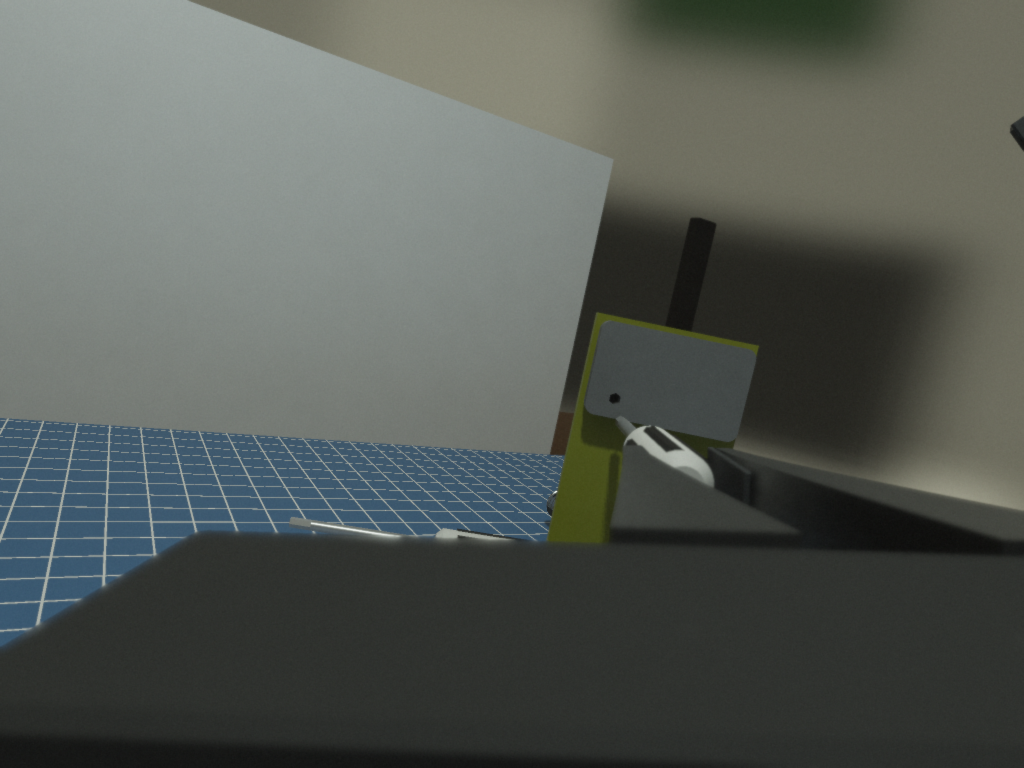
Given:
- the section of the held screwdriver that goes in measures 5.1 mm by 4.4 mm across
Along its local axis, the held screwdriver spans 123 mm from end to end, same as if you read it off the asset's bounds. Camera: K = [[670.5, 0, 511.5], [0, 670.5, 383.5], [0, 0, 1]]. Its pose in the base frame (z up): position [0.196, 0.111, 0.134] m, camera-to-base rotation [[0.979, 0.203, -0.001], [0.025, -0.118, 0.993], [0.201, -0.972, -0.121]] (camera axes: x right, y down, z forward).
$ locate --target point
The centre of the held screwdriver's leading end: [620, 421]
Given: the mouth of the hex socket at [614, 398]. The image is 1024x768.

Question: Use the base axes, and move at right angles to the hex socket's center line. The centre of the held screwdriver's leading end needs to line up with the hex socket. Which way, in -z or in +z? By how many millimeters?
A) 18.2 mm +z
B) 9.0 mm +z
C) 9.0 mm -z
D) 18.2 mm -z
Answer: B

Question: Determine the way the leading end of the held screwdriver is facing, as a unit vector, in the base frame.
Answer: [0.02, 1.00, -0.04]

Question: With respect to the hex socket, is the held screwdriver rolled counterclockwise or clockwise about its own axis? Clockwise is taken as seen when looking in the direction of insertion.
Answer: Counterclockwise

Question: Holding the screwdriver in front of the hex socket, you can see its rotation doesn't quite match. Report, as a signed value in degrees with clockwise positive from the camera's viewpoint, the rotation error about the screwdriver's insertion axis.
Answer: -10 degrees

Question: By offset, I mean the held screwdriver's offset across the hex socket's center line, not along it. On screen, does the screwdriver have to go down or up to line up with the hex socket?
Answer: Up

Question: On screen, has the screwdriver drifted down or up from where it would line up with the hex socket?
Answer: Down

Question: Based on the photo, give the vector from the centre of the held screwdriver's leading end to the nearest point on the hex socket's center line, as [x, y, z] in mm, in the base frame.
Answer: [-4.3, 0.0, 9.0]

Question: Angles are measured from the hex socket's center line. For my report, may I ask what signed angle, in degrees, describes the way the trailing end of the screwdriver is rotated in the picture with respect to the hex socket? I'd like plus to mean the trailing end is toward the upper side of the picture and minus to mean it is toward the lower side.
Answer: +2°

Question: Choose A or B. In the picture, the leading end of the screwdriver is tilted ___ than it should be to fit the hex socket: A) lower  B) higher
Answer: A

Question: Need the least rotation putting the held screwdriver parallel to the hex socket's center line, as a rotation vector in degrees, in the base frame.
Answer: [2, 0, 1]
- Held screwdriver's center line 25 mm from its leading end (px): [628, 429]
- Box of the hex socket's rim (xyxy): [609, 393, 620, 404]
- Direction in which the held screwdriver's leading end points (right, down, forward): [0.03, -0.08, 1.00]
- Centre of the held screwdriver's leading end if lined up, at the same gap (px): [615, 399]
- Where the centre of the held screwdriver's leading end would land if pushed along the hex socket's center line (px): [620, 420]
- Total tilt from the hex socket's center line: 2°
